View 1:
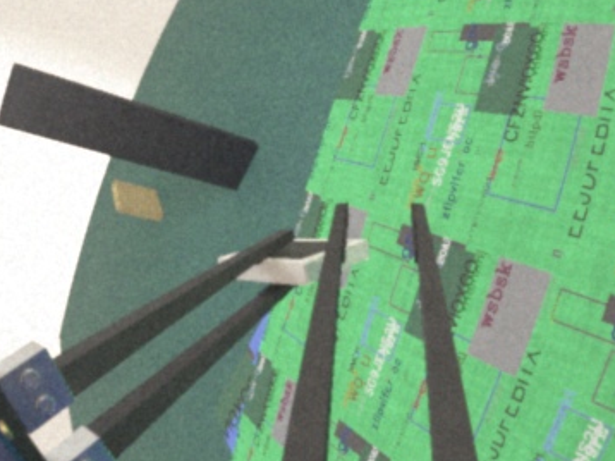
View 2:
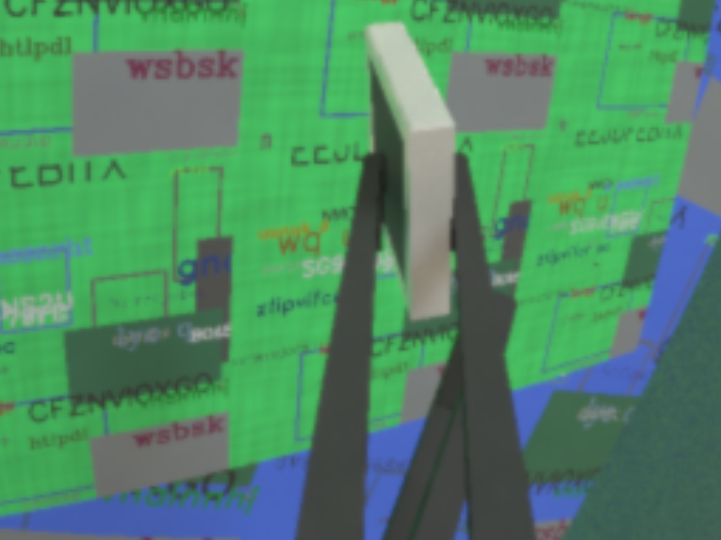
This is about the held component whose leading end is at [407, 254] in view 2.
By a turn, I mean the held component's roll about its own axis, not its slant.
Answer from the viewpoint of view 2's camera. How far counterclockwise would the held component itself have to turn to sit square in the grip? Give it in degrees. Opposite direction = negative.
-13.5
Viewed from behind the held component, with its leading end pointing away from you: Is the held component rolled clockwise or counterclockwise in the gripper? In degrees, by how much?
Counterclockwise, 13.5 degrees
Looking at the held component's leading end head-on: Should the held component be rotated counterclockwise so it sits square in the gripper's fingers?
Yes
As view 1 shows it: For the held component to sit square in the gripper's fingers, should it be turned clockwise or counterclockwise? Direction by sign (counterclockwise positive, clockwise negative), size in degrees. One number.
+13.5
